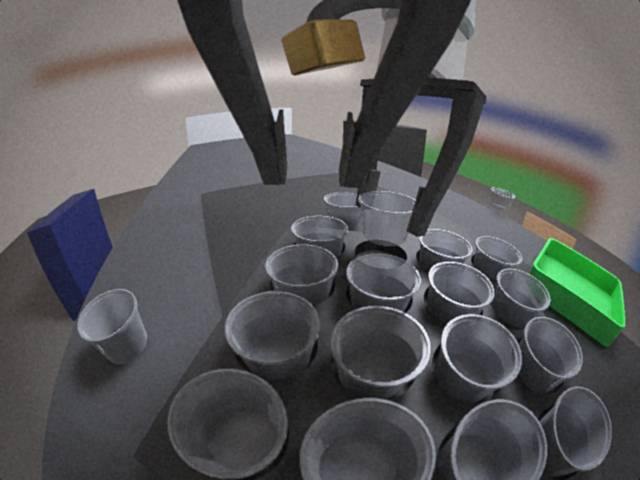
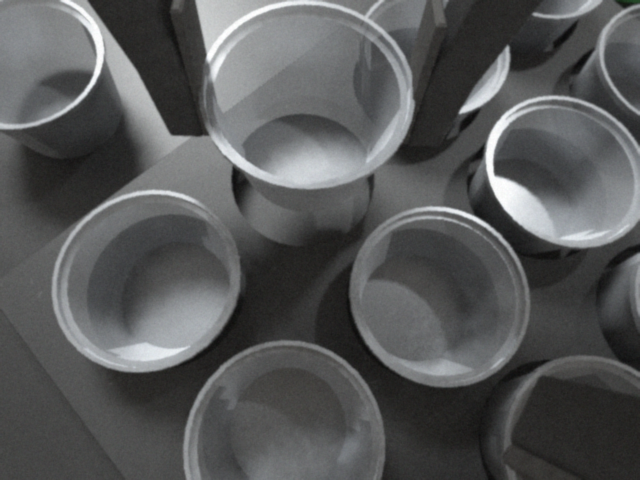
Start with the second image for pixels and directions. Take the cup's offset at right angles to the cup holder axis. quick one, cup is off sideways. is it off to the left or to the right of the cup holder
to the right

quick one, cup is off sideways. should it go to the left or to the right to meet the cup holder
to the left
